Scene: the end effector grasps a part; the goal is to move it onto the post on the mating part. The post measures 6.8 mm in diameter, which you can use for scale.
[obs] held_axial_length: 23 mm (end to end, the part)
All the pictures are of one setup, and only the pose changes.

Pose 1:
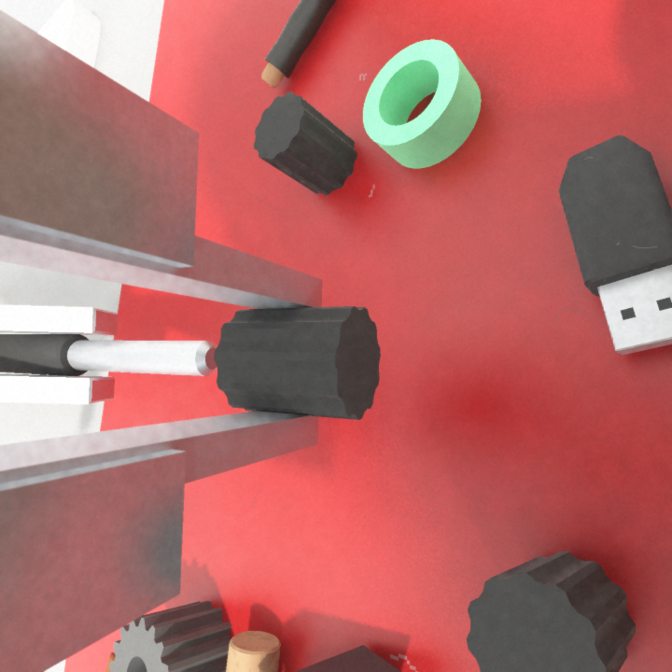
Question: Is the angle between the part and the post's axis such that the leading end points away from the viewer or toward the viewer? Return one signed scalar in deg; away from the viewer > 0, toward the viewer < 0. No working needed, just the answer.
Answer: 0
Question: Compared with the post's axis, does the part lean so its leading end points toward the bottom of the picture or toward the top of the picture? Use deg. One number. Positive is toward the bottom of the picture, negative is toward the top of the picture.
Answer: 0
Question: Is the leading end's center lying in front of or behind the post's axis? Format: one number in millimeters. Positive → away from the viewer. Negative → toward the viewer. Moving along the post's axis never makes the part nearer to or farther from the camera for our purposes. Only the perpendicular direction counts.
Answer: 0
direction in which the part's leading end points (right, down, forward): [-0.90, 0.00, 0.44]

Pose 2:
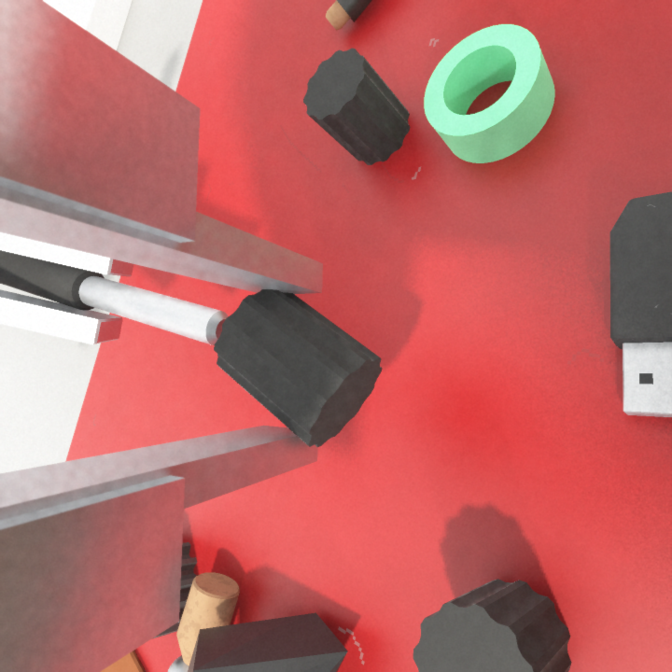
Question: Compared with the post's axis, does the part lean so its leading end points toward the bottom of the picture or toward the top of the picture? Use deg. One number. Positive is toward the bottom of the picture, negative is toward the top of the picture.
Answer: -20
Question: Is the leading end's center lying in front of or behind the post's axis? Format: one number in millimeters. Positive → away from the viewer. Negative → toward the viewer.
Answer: 0
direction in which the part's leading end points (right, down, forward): [-0.74, -0.56, 0.37]

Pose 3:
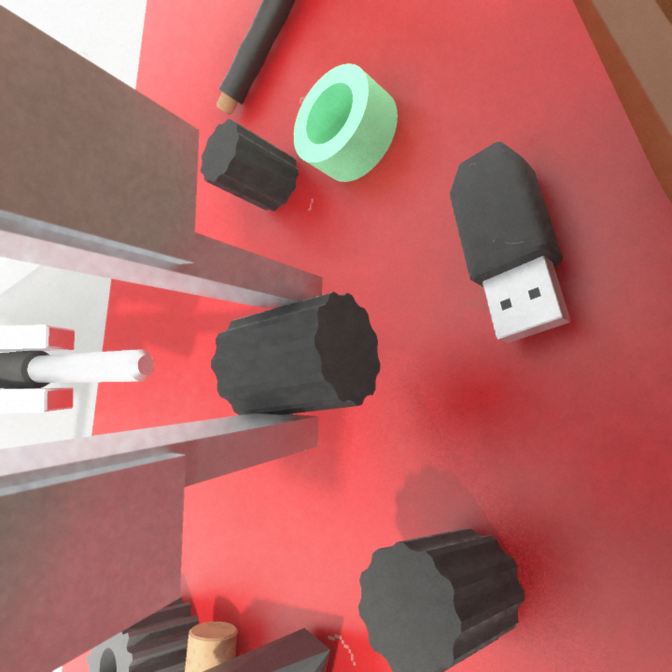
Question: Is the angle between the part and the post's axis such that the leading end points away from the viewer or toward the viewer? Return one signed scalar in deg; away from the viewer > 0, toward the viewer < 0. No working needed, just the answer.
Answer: 6
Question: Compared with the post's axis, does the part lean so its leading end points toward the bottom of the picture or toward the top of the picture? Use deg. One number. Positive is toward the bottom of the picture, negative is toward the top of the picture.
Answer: 7
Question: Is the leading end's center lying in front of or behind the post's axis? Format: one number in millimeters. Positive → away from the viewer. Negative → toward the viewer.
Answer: 1
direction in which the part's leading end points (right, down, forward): [-0.81, 0.18, 0.56]

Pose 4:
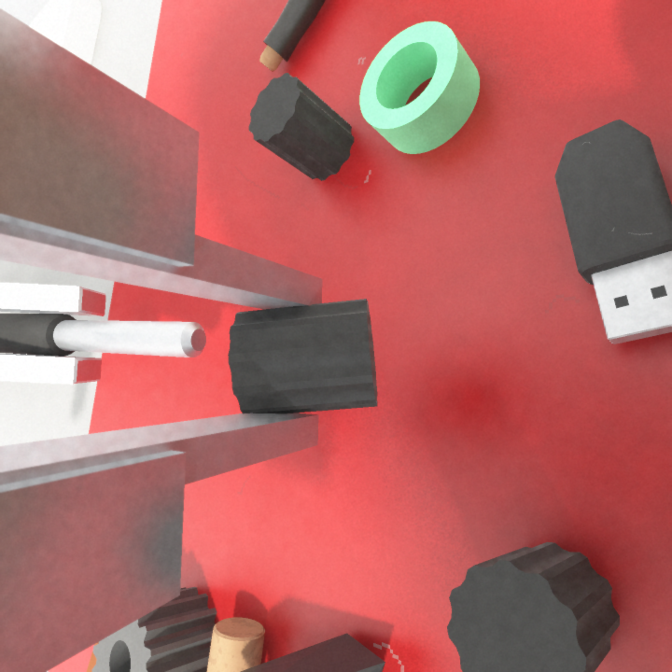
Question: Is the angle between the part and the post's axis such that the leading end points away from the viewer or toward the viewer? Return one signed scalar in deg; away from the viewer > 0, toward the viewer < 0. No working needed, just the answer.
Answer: -19
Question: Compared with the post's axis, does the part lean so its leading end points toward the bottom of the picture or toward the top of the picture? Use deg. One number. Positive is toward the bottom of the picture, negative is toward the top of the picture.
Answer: 8
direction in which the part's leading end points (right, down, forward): [-0.99, 0.10, 0.11]

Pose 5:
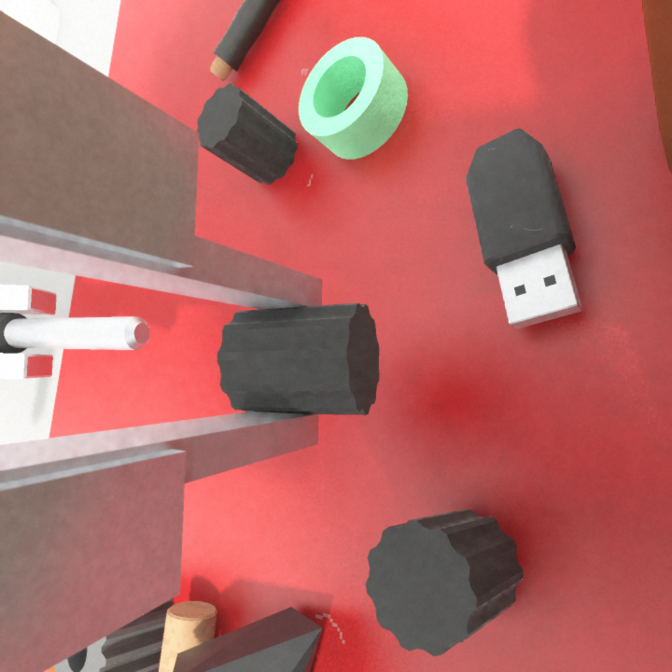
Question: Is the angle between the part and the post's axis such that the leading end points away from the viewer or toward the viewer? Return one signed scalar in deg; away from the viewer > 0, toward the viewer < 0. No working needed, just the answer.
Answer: -3
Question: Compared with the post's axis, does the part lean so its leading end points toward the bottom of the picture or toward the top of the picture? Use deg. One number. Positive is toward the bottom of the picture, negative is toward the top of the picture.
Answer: 3
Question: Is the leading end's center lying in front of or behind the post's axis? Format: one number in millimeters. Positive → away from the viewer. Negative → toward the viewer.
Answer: 1
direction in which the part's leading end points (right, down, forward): [-0.94, 0.04, 0.35]

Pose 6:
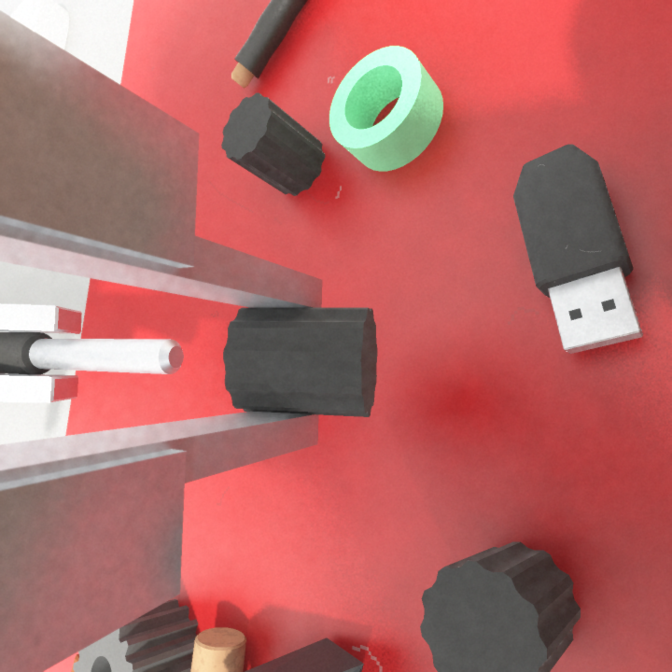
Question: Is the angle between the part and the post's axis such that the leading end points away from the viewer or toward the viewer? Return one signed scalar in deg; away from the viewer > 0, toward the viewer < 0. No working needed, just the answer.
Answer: -11
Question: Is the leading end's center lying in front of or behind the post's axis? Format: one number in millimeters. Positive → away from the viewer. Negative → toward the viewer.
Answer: 0
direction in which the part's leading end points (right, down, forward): [-0.98, -0.01, 0.22]

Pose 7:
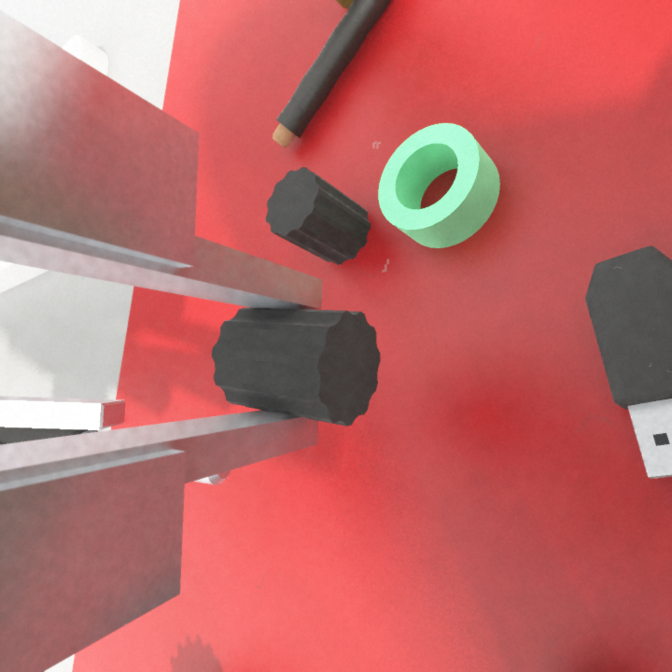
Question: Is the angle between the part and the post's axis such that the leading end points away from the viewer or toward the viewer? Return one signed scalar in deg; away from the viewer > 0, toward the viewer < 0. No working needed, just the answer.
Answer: 7
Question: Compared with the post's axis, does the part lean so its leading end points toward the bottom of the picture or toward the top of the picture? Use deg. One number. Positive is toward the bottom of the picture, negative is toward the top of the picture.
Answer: -5
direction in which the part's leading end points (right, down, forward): [-0.82, -0.05, 0.56]

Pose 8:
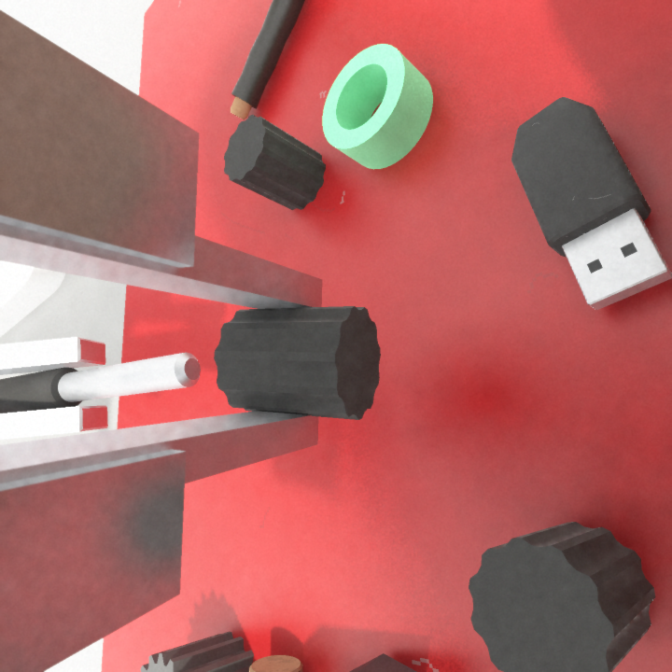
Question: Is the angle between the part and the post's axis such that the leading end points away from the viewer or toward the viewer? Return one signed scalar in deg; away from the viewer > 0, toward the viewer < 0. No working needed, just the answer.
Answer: -2
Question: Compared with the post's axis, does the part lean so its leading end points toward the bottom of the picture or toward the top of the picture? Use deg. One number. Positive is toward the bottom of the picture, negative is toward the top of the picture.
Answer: -8
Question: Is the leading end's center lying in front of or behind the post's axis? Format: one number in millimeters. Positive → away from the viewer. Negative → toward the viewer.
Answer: 2
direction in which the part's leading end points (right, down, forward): [-0.90, 0.00, 0.44]
